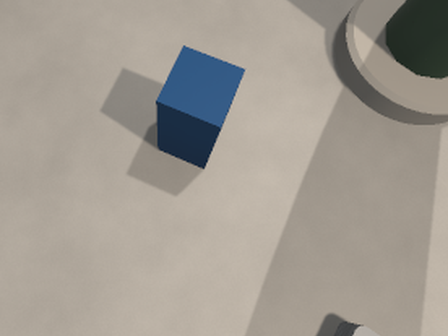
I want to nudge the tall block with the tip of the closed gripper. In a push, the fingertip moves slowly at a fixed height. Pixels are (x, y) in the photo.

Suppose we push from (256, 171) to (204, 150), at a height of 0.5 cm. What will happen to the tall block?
It slides, and turns clockwise by about 25° (seen from above).
